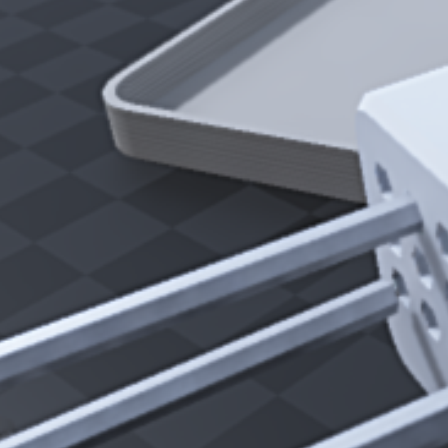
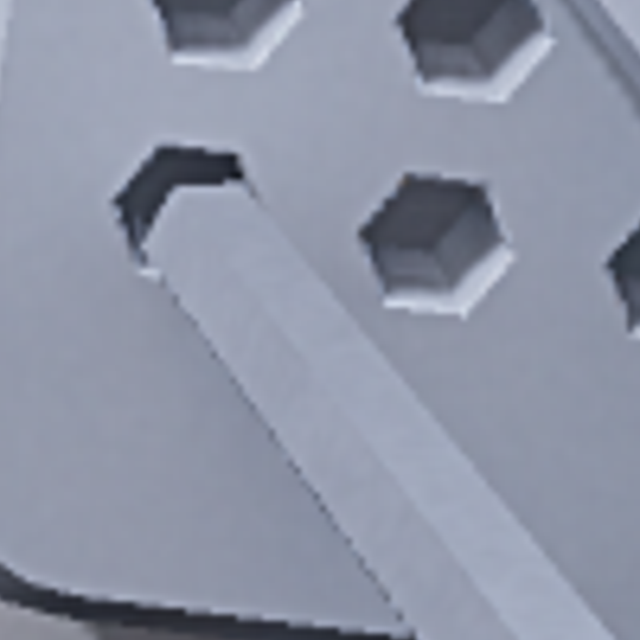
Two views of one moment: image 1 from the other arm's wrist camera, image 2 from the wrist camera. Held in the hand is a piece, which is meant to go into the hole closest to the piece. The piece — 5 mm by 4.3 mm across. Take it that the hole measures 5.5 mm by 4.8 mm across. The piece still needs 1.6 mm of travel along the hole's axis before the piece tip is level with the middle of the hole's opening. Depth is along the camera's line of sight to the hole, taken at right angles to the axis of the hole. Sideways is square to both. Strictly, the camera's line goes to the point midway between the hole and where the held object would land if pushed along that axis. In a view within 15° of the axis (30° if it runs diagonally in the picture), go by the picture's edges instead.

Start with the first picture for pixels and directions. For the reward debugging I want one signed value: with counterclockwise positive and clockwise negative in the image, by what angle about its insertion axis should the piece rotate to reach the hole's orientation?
-10°
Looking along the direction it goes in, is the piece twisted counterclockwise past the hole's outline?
Yes.
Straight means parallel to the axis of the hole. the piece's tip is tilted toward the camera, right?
no
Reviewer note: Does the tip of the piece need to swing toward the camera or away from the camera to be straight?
The tip needs to swing 6° toward the camera.
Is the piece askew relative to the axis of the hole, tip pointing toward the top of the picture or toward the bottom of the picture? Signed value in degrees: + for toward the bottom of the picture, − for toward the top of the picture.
-2
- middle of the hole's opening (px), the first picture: (400, 287)
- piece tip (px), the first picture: (392, 295)
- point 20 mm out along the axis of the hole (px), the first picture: (262, 342)
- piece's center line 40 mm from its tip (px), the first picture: (106, 419)
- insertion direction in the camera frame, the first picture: [0.87, -0.30, 0.40]
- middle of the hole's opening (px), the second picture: (189, 214)
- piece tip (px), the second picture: (206, 239)
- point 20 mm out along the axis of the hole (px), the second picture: (276, 430)
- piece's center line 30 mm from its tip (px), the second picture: (460, 573)
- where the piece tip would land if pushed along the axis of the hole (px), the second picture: (200, 223)
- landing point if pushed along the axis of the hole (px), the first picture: (402, 291)
